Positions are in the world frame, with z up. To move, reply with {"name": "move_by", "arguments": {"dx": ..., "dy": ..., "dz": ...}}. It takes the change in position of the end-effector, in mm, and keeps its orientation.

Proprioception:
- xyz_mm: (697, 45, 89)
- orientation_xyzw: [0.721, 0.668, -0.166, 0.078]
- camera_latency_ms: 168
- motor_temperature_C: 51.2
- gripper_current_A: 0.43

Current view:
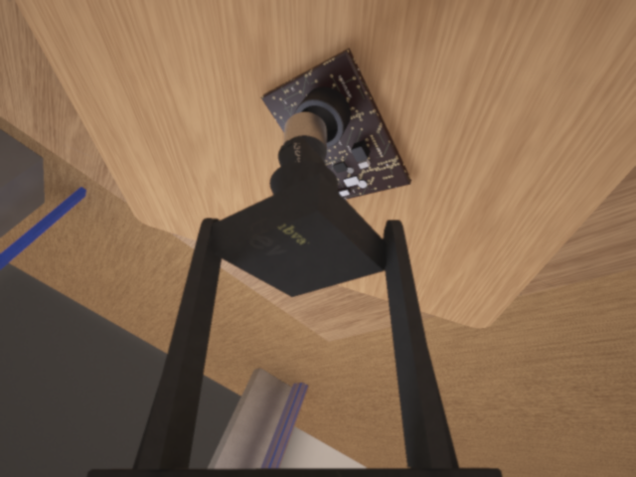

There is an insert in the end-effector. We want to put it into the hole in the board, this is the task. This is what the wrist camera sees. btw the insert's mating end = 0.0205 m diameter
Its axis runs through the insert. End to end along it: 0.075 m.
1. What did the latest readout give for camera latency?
168 ms

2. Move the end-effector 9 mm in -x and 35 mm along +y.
{"name": "move_by", "arguments": {"dx": -9, "dy": 35, "dz": 0}}
